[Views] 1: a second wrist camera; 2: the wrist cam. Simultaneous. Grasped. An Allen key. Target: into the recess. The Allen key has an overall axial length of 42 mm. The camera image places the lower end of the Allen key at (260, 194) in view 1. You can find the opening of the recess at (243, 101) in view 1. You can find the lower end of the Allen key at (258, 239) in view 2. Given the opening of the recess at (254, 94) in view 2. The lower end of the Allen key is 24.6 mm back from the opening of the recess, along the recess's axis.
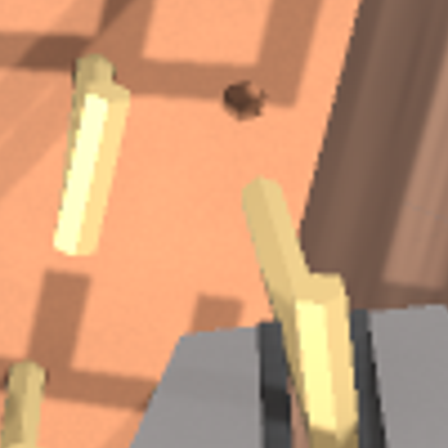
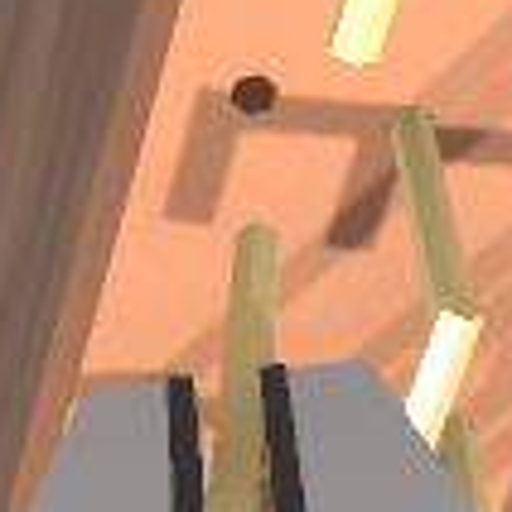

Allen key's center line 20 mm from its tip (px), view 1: (293, 301)
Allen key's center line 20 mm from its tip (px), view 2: (246, 370)
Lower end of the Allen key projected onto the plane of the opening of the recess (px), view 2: (246, 102)
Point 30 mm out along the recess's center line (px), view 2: (270, 264)
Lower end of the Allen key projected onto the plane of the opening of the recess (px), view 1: (250, 93)
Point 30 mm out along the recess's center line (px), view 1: (254, 229)
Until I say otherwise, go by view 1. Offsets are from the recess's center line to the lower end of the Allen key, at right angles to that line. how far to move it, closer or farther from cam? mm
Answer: farther, 1 mm
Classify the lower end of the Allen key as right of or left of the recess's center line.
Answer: Right
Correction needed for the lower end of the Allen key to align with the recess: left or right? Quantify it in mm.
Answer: 1 mm left
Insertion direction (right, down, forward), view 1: [-0.12, -0.33, 0.94]
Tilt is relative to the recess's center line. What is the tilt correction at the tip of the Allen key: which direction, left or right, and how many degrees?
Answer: Right, 6°
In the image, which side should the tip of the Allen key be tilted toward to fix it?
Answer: Right
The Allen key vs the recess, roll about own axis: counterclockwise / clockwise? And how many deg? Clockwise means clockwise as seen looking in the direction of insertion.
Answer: Can't tell exactly from this view: somewhere between 4 degrees clockwise and 25 degrees counterclockwise. A closer look or another angle would help.
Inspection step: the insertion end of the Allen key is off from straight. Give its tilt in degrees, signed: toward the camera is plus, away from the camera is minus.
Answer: 2°
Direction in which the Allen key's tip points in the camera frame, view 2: [0.02, -0.43, 0.90]
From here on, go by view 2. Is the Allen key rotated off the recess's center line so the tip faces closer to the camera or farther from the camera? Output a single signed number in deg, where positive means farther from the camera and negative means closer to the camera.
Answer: +2
